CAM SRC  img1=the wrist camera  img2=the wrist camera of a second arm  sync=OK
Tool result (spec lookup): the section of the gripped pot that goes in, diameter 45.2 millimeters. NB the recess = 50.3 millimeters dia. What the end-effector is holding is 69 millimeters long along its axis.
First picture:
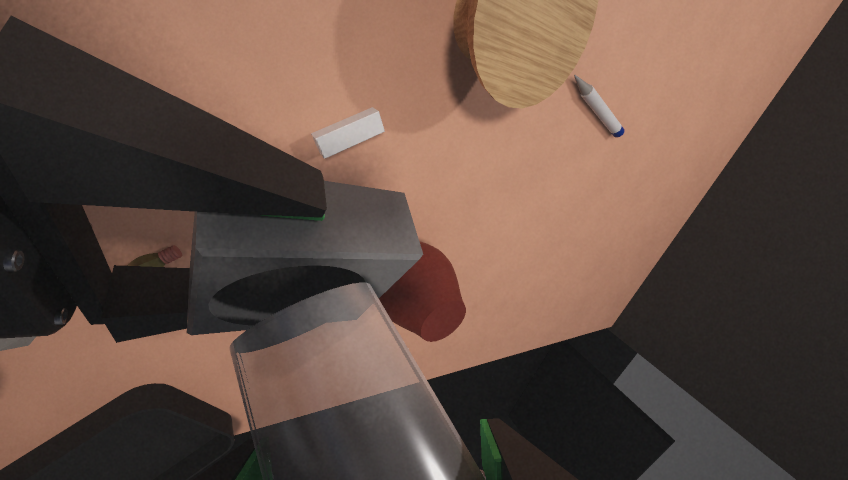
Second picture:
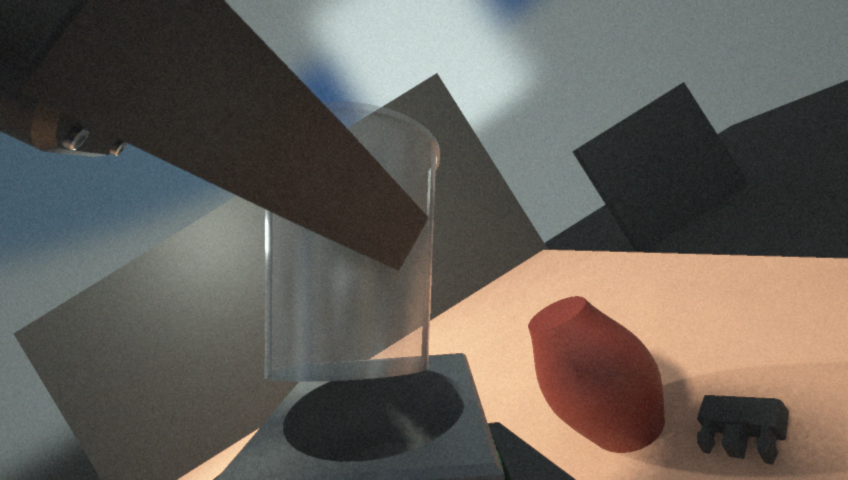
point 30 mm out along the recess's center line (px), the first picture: (303, 390)
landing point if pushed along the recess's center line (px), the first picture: (303, 290)
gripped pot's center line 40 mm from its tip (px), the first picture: (359, 440)
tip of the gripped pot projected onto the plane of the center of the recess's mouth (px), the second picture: (352, 402)
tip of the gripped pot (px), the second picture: (350, 370)
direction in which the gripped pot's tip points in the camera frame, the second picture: [0.03, 0.96, -0.26]
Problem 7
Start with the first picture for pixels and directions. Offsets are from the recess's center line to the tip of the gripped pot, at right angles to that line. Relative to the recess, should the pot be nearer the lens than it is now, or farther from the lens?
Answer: Farther
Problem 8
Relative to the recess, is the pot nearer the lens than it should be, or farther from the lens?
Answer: Nearer
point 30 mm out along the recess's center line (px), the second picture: (369, 298)
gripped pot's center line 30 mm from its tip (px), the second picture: (352, 268)
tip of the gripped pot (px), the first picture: (306, 316)
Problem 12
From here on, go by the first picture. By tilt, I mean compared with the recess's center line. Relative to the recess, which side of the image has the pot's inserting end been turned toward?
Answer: Left
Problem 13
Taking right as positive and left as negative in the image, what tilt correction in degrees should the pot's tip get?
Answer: 15.2°
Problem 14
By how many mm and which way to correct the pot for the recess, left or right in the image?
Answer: 3 mm left
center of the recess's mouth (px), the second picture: (377, 402)
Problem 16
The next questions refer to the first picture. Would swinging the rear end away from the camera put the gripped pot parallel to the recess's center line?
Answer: no
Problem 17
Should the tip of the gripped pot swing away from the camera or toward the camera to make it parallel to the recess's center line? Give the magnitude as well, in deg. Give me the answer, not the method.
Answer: away, 6.9°
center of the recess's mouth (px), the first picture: (294, 299)
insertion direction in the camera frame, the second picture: [0.08, 1.00, 0.02]
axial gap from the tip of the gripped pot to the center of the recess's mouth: 9 mm
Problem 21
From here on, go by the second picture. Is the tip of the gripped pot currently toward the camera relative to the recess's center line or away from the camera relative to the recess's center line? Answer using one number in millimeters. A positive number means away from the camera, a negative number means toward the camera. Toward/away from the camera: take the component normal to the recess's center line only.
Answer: 3
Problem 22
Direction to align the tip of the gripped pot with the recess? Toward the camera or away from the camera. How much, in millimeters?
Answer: toward, 3 mm
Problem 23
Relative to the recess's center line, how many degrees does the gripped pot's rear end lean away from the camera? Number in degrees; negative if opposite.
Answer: 15.7
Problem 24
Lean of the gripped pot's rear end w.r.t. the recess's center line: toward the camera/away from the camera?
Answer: away
